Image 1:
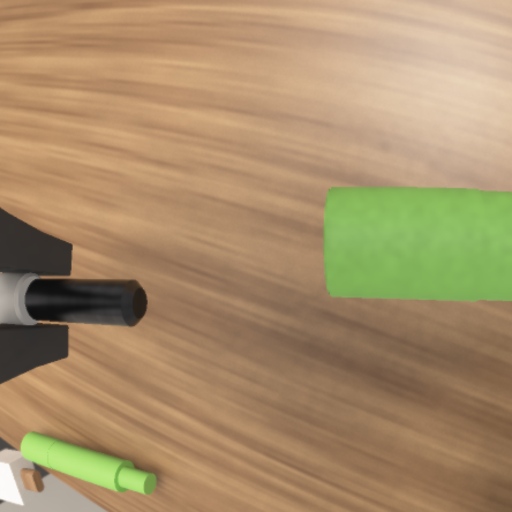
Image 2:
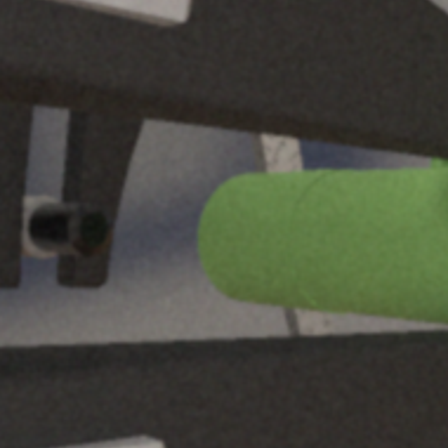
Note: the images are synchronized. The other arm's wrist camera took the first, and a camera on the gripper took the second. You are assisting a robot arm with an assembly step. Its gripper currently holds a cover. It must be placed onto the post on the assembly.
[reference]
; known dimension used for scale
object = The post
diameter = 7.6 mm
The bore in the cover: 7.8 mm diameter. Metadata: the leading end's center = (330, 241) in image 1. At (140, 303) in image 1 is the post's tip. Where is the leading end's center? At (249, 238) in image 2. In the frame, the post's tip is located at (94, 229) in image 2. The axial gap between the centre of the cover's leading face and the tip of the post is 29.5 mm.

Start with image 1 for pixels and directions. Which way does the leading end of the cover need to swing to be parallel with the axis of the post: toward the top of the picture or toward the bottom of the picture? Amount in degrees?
0°
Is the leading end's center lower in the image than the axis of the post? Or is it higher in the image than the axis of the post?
higher
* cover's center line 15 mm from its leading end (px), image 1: (436, 243)
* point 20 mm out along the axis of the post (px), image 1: (262, 308)
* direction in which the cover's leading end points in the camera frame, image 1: [-0.95, -0.03, 0.32]
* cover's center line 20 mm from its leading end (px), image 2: (341, 241)
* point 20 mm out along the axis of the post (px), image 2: (150, 231)
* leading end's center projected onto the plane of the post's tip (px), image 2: (152, 233)
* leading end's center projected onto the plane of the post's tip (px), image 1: (143, 242)
